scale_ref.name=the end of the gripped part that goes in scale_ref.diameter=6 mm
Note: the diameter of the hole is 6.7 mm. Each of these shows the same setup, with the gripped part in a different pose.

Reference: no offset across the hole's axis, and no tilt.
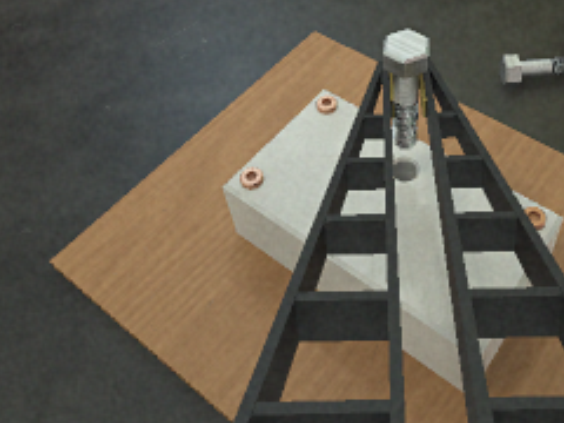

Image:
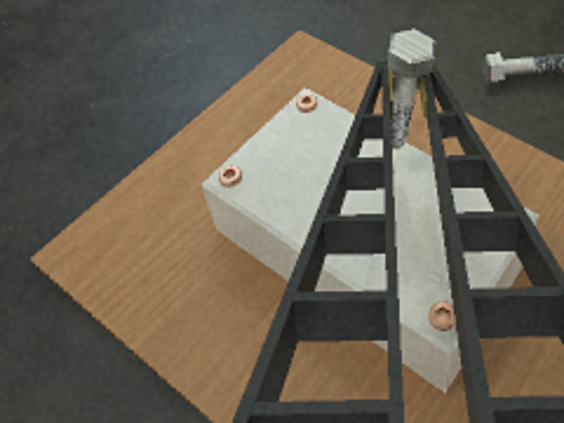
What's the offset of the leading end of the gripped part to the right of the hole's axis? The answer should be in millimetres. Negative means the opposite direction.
3
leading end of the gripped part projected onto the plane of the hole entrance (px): [393, 170]

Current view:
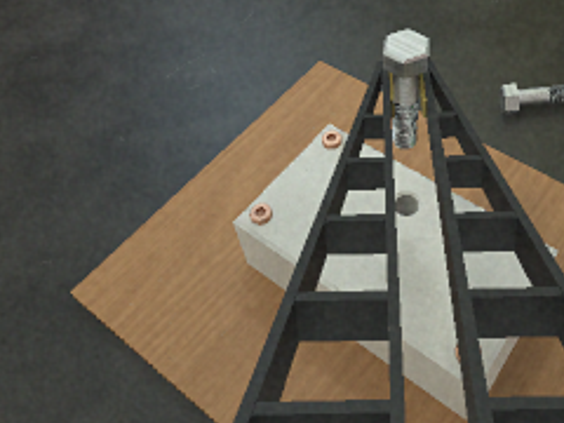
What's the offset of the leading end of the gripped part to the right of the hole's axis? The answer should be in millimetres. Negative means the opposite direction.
0
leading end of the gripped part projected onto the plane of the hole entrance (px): [405, 198]
